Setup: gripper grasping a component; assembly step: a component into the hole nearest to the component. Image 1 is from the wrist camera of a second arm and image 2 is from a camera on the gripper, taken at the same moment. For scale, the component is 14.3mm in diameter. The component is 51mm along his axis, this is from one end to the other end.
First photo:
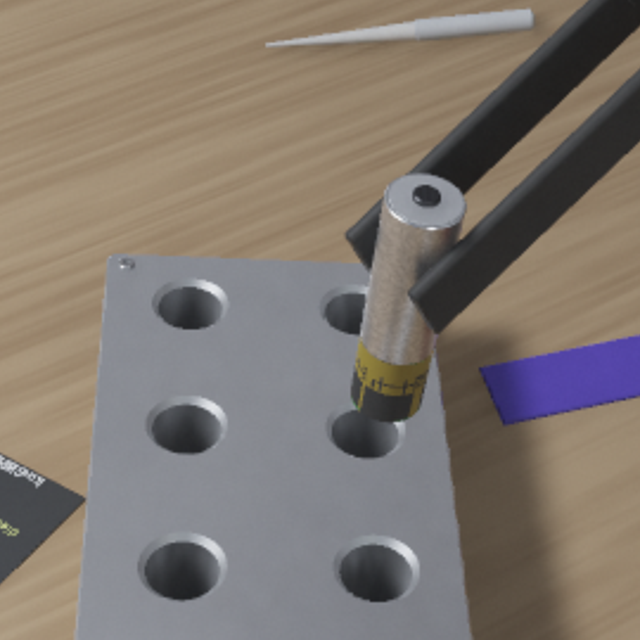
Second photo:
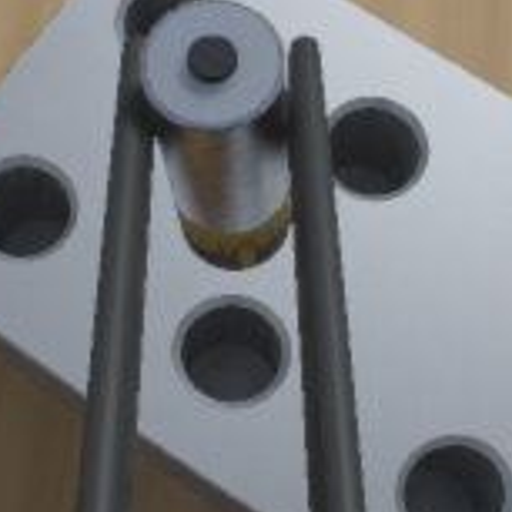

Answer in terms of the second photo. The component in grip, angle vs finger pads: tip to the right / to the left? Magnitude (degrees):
3 degrees right

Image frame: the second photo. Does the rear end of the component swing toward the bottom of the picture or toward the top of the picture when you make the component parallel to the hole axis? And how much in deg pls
0 degrees

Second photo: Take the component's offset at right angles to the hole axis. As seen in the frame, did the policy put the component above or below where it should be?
Above

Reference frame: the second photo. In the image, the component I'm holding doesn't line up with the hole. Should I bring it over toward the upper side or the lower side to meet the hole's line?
lower
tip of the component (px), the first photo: (386, 396)
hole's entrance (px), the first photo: (376, 568)
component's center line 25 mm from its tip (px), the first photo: (404, 305)
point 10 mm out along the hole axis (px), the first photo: (381, 541)
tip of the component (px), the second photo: (235, 219)
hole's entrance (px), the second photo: (231, 351)
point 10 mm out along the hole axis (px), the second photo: (231, 338)
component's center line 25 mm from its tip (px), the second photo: (225, 152)
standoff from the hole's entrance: 58.5 mm
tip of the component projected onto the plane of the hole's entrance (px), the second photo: (232, 323)
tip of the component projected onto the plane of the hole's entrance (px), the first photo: (359, 577)

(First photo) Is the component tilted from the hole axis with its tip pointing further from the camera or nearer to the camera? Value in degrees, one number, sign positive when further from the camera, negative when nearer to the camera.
2

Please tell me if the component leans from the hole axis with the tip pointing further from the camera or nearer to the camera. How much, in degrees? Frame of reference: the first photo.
2 degrees further
